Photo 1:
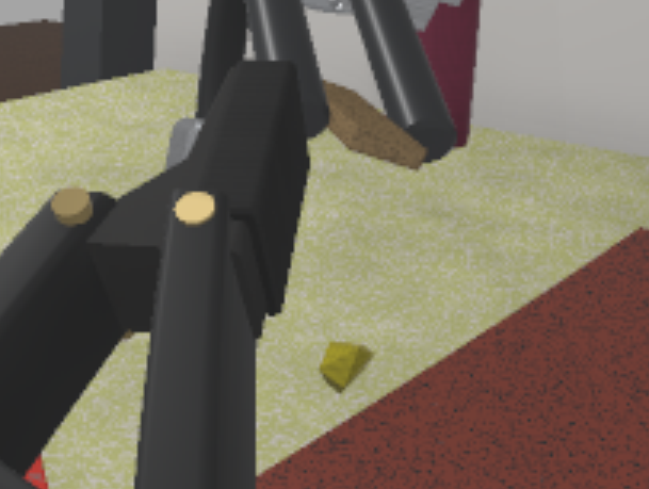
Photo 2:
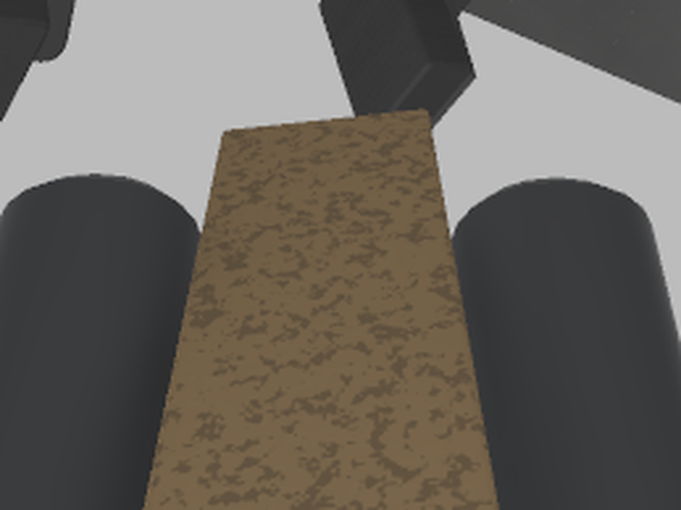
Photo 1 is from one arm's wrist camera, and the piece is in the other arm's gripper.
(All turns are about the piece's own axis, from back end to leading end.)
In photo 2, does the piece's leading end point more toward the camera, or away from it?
away

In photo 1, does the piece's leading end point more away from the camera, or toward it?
toward

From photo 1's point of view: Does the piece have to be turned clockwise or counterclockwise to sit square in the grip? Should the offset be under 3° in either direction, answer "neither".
counterclockwise
